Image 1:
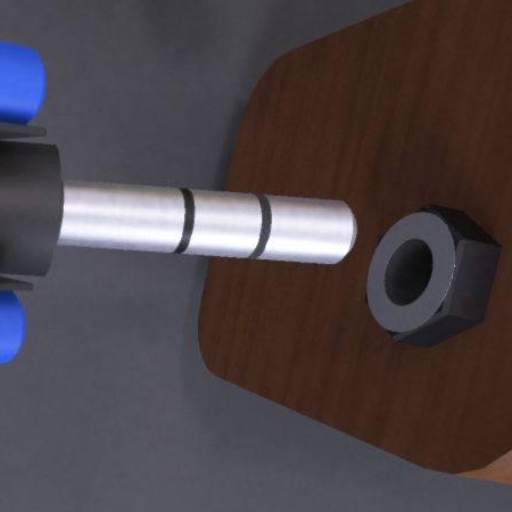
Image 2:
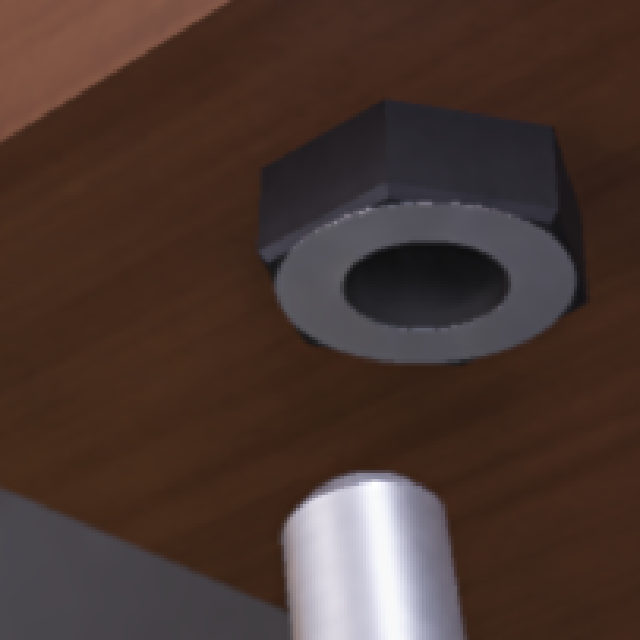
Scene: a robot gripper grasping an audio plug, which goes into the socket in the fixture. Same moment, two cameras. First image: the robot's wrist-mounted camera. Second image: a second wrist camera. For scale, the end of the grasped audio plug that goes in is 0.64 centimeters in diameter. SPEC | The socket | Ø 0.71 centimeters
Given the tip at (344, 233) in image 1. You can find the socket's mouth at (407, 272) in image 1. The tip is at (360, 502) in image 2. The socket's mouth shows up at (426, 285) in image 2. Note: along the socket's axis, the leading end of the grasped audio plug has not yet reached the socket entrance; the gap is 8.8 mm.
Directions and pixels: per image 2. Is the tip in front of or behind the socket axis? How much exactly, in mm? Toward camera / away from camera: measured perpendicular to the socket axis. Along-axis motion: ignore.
behind, 0.6 mm

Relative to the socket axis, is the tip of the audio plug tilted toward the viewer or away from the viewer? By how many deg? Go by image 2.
away, 2°

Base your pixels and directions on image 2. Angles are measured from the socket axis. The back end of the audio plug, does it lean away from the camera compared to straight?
No

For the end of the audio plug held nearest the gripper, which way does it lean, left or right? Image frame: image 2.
right

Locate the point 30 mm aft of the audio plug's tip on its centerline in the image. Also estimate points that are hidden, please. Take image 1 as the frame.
(47, 211)

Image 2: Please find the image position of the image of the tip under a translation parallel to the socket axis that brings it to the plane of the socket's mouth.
(360, 294)

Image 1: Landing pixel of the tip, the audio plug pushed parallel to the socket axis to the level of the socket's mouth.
(423, 249)
